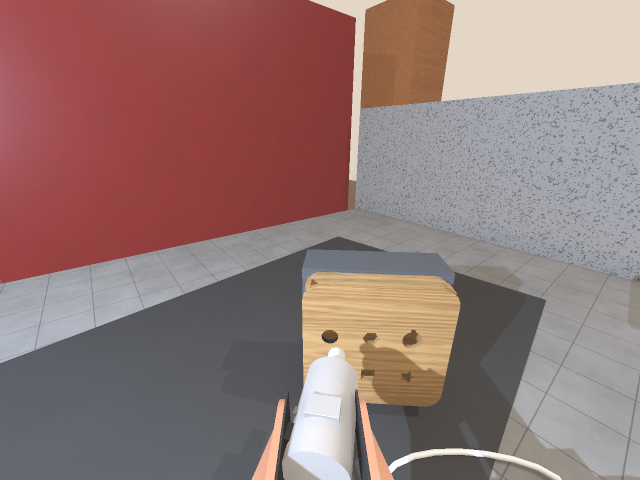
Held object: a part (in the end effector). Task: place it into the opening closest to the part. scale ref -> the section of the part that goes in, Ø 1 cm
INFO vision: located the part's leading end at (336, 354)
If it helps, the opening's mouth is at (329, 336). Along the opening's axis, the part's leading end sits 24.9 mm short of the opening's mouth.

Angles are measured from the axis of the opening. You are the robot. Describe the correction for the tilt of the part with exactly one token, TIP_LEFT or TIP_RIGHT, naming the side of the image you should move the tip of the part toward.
TIP_LEFT
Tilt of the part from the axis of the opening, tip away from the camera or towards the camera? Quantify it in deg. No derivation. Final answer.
Away, 0.1°
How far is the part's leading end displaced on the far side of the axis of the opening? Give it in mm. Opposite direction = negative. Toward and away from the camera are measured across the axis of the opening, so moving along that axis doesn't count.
-8
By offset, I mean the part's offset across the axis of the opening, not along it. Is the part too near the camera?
Yes
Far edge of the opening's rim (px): (329, 343)
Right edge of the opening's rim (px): (338, 337)
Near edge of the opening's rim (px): (330, 329)
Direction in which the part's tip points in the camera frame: [0.18, -0.34, 0.92]
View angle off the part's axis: 43.0°
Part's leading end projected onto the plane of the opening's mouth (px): (337, 327)
